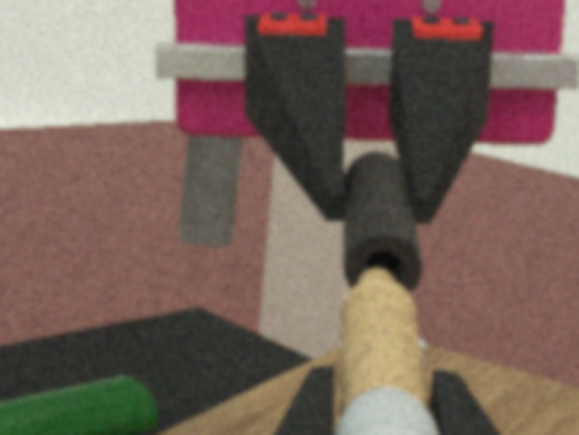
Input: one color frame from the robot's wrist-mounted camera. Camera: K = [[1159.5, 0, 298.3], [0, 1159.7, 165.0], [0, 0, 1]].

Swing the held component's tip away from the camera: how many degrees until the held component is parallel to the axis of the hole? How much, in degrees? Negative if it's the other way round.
0
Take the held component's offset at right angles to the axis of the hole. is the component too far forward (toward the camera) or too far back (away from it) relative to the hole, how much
too far forward, 1.6 mm
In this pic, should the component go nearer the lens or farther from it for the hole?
Farther
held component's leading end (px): [376, 285]
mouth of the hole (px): [383, 268]
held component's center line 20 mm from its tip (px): [380, 344]
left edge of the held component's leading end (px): [357, 286]
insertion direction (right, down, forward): [0.04, -0.30, 0.95]
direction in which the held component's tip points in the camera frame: [0.04, -0.31, 0.95]
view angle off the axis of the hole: 23°
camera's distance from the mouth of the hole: 18.8 cm
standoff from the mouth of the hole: 10.2 mm
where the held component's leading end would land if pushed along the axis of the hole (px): [374, 259]
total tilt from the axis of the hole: 0°
